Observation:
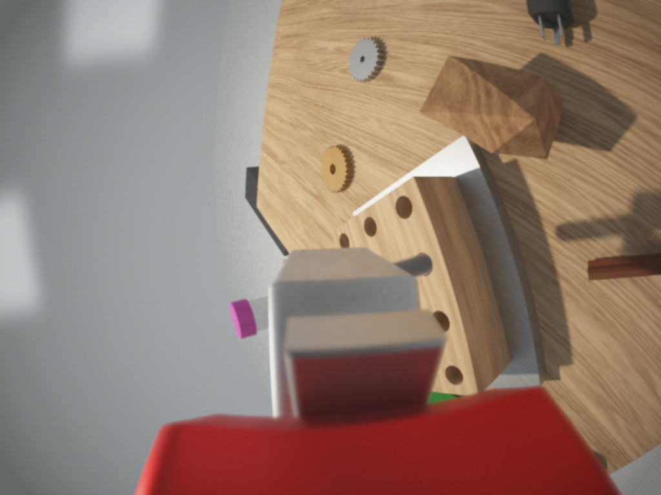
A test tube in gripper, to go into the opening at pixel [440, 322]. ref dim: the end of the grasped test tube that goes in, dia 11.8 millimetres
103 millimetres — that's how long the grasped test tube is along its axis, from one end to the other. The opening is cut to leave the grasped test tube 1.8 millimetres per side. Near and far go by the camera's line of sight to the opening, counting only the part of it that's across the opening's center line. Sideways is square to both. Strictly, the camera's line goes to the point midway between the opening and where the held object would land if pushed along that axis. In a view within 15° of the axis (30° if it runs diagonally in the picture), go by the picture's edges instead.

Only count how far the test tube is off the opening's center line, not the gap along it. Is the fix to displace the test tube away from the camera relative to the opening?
Yes
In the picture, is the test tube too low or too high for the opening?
It's too high in the picture.
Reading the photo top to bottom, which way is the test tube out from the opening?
Toward the top
